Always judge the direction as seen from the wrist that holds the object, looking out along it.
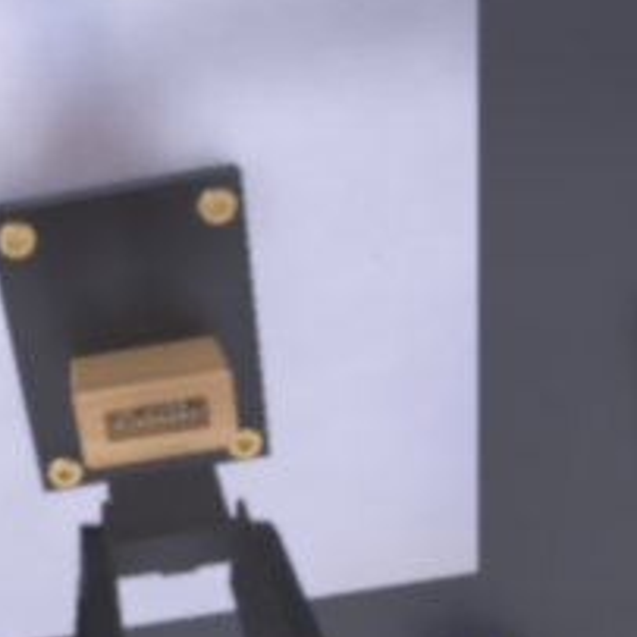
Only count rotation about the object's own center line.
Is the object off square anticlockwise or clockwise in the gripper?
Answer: anticlockwise

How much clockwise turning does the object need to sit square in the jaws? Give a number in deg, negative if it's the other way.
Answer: 9
